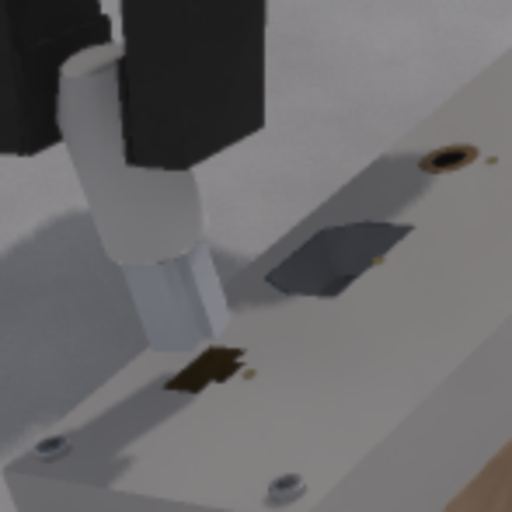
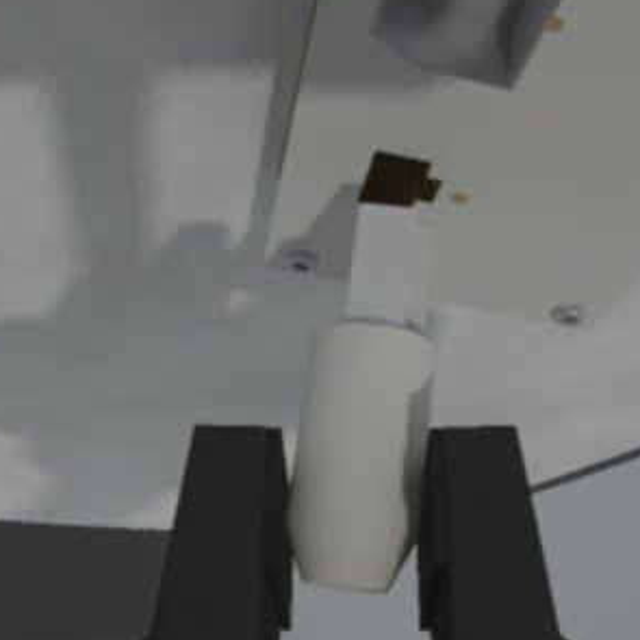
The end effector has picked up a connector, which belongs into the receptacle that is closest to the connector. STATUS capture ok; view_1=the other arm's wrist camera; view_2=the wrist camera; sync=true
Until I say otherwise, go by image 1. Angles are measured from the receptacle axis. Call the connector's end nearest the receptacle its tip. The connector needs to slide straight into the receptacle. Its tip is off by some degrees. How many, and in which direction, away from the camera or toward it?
2.6 degrees, away from the camera.
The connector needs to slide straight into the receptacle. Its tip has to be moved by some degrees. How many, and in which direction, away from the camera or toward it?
2.6 degrees, toward the camera.
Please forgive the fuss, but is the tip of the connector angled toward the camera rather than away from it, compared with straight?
No
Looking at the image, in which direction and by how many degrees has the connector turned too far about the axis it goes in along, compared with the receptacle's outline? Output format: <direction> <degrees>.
counterclockwise 10.3
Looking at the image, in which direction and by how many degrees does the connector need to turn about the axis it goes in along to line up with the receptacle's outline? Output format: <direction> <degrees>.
clockwise 10.3
